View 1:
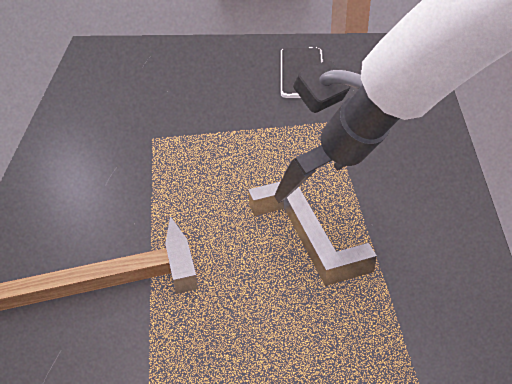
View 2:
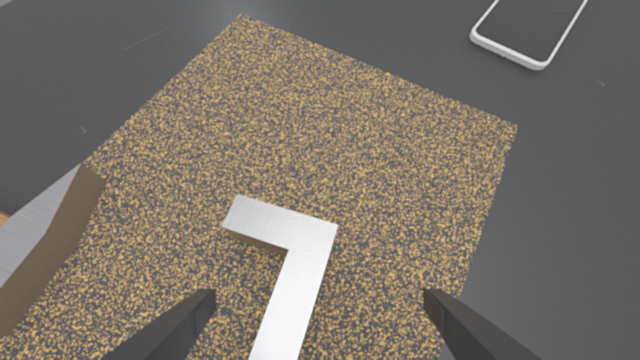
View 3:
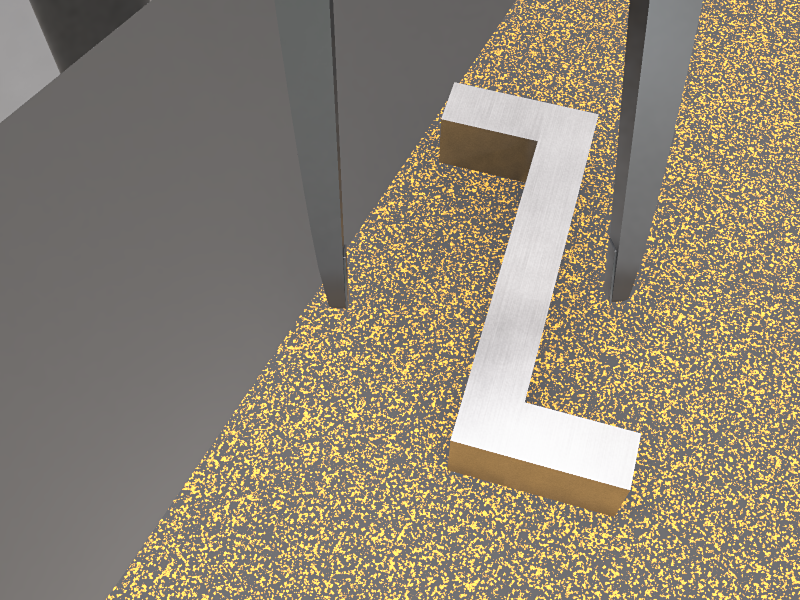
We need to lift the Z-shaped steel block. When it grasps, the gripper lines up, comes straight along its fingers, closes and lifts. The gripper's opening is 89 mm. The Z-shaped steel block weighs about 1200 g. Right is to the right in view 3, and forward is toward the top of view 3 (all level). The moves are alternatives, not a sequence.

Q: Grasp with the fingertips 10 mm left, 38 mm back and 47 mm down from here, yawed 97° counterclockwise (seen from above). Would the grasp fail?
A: Yes

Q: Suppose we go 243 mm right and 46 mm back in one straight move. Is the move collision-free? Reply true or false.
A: true

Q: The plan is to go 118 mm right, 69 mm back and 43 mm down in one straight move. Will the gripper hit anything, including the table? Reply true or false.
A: true
